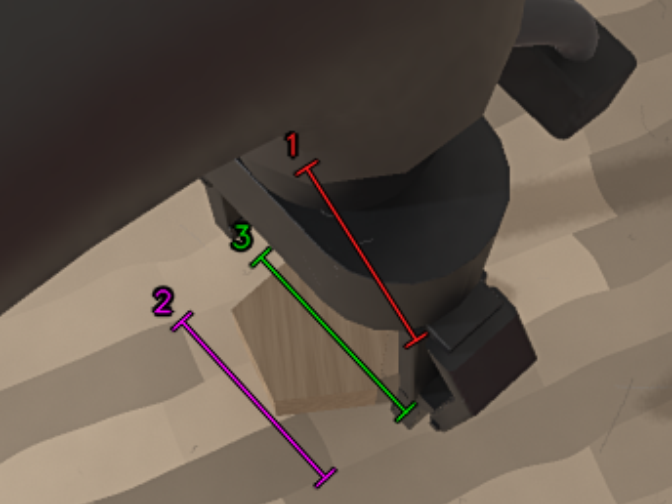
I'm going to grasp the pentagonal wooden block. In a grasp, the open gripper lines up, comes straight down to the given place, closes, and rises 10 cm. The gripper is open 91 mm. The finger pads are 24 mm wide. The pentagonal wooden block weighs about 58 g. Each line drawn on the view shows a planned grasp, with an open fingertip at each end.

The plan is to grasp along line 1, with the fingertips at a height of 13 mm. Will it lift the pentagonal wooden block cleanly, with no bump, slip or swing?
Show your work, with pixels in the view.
Open fingertips: (306, 167) and (416, 340)
Way in: clear.
The fingers overlap it by 18 mm from their tips.
They meet a corner or a slope.
That's too steep for friction to hold.
Answer: No
